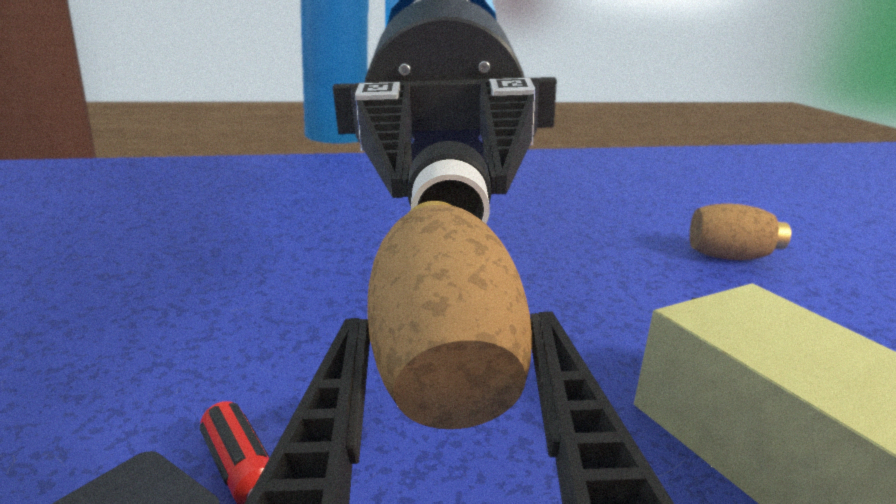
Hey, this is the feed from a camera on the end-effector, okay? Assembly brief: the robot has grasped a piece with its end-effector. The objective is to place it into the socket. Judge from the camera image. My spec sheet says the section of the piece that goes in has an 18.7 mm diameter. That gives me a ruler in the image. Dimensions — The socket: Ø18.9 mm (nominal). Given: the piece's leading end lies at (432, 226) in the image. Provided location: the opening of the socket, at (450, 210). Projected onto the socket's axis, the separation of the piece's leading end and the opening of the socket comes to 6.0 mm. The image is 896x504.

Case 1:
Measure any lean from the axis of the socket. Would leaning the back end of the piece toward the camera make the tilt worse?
No

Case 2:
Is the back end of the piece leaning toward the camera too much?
No

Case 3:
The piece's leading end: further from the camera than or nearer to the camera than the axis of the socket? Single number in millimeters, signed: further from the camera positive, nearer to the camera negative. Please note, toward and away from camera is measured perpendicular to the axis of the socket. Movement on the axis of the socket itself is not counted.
+2

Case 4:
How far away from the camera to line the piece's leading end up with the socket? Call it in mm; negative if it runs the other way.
-2

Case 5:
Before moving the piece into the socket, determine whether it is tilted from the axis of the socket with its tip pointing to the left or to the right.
Left
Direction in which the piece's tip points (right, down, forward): [-0.12, -0.61, 0.79]
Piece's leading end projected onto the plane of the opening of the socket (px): (433, 217)
